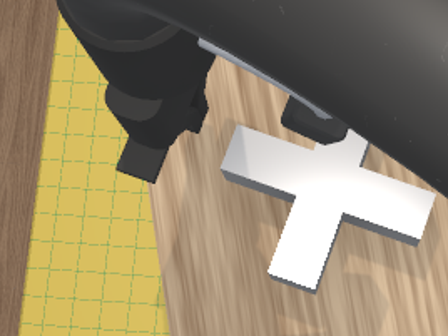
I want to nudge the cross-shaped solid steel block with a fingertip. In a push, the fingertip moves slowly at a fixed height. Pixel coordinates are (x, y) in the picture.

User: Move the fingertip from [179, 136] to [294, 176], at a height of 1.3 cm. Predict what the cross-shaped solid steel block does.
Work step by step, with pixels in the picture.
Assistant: In the picture, it goes mostly right.
The center of mass is at [328, 186].
The push's line passes through the center of mass.
Pushing right, through the center of mass, slides it with almost no turn.
Answer: It slides along with almost no turn.
